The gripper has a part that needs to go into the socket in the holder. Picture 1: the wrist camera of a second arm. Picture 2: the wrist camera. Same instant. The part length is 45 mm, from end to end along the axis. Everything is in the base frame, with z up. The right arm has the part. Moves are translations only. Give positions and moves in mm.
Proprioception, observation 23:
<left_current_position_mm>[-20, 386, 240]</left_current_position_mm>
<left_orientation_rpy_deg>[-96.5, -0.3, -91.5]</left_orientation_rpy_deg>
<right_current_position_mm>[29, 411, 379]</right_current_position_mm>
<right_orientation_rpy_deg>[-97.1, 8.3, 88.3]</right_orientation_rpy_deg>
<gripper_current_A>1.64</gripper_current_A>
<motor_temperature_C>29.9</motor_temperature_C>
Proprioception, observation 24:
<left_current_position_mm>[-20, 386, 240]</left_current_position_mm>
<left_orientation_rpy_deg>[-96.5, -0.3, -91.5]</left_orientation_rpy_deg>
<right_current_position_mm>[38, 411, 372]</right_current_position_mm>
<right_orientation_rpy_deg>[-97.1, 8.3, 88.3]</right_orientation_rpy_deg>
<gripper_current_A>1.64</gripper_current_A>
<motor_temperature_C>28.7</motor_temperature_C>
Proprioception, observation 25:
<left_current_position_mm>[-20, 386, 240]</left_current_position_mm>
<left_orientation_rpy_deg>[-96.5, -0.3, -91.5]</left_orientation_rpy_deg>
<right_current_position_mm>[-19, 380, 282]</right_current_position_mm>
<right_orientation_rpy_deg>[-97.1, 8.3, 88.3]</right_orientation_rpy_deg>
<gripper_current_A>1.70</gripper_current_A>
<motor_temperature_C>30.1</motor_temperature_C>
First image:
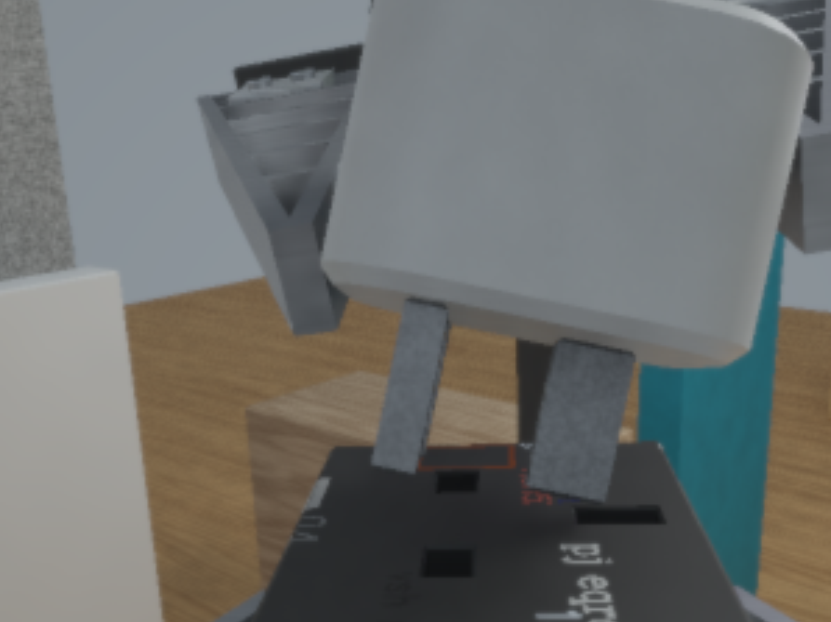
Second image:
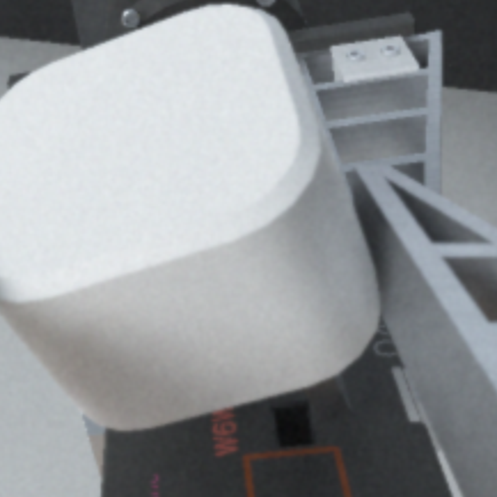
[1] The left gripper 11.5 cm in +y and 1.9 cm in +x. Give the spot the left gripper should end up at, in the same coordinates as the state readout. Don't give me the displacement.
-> [-1, 501, 240]

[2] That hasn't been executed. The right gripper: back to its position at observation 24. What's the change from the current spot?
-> [57, 31, 90]
